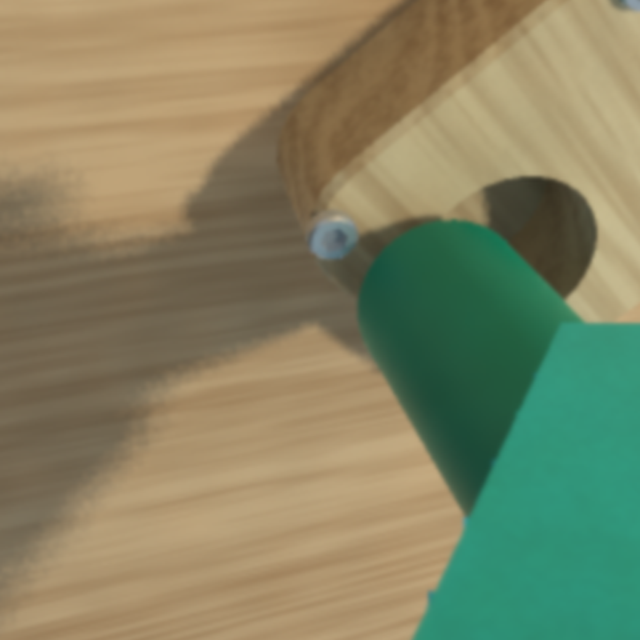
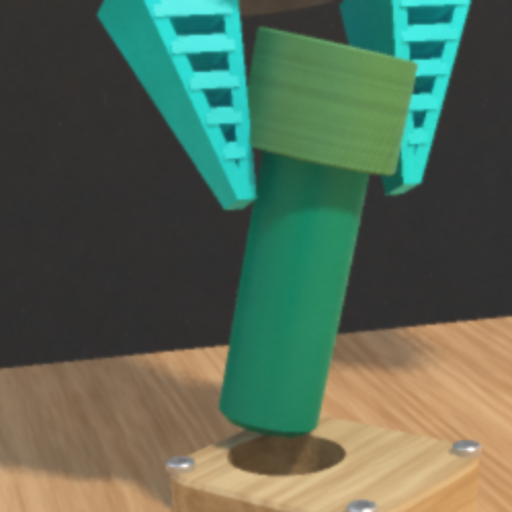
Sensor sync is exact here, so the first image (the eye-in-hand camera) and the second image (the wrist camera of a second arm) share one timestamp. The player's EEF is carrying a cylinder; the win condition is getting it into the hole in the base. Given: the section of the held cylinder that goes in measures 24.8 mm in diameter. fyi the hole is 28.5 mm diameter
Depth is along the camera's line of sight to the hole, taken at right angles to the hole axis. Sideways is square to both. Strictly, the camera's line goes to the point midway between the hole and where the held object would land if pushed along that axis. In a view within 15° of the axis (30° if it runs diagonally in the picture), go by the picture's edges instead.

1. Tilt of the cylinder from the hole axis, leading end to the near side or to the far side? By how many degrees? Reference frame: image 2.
Near side, 4°
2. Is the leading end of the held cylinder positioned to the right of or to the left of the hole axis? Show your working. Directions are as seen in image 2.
Leading end at (266, 423), hole at (286, 454)
Gap along the axis ≈ 3.9 mm
Pushed straight in, it lands at (267, 438)
Its miss has a component of 18.3 px left
Scale that way ≈ 4.12 px/mm
Offset = 18.3 / 4.12 = 4.4 mm
Answer: Left
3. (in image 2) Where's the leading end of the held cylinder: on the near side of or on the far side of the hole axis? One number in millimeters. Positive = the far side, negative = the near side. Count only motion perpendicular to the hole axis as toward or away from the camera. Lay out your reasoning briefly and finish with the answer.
Image 2: leading end at (266, 423), hole at (286, 454)
Image 1: leading end at (438, 297), hole at (509, 259)
Let g be the gap along the axis, d the offset away from image 2's camera, and s the offset to the right in image 2
s ≈ -4.5 mm
In image 2 it looks 7.7 mm out along the axis: 0.94 g + 0.34 d = 7.7
In image 1 it looks -0.9 mm out along the axis: 0.68 g - 0.51 d - 0.52 s = -0.9
Solving: g = 4.0 mm, d = 11.7 mm
Answer: +11.7
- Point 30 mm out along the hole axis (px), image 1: (592, 396)
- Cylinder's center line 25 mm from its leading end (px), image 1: (501, 380)
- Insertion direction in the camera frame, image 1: [-0.36, -0.67, 0.65]
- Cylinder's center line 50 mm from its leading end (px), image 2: (306, 214)
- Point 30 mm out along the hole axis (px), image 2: (281, 329)
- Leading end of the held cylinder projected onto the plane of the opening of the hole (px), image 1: (429, 280)
